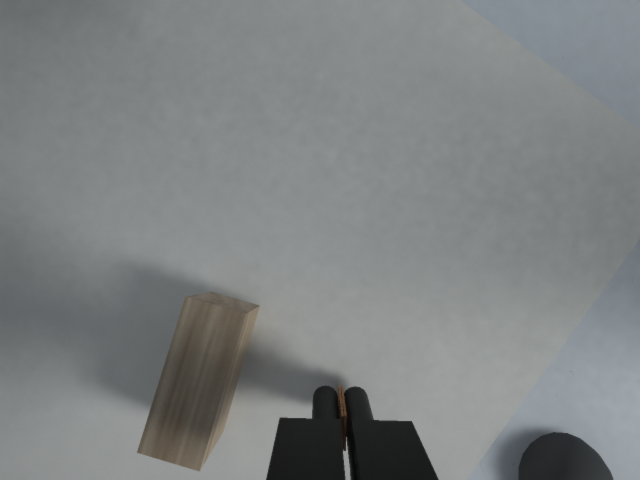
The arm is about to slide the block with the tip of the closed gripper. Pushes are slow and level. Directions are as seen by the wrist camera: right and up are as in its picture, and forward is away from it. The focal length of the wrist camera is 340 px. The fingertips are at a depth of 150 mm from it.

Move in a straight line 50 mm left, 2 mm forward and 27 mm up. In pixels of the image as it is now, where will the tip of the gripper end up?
(229, 337)

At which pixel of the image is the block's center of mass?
(206, 370)

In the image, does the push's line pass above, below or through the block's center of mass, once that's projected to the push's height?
Above it

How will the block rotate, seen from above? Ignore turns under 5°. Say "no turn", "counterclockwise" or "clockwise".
counterclockwise

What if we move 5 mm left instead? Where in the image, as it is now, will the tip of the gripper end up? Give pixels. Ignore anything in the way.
(328, 400)
